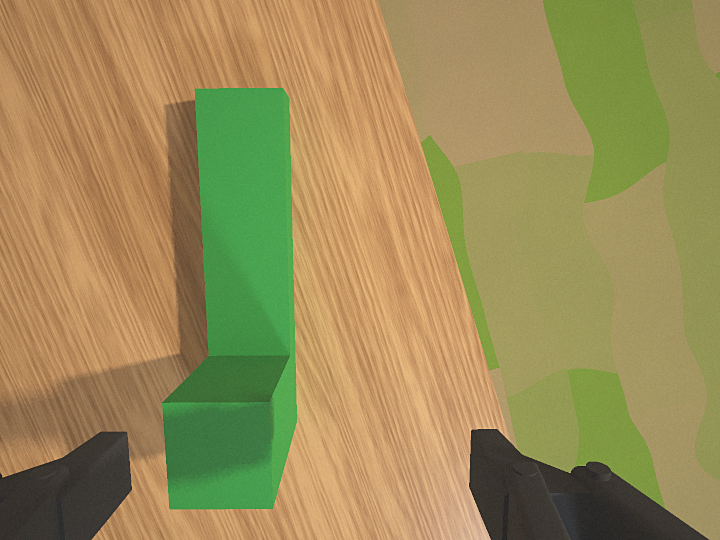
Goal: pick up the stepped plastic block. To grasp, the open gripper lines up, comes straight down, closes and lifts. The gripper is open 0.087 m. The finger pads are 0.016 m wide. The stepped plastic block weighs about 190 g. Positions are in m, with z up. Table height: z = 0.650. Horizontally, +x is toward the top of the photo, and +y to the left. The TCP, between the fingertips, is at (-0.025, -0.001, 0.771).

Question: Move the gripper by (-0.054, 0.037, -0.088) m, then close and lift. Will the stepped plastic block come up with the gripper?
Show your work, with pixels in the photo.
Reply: Open fingertips: (154, 463) and (340, 461)
Their height above the table: 0.033 m
Way in: clear.
The fingers overlap it by 0.037 m from their tips.
Width at the pads: 0.041 m
Once gripped, the pads press on it about 10° from head-on.
Weight: about 190 g
Center of mass: (245, 331), 0.057 m horizontally from the middle of where it's gripped
The pads can hold that.
Answer: Yes

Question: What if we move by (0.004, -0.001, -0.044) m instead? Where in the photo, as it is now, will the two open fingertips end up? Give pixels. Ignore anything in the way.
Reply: (195, 379) and (443, 378)

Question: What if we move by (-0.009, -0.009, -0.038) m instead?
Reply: (213, 421) and (466, 419)
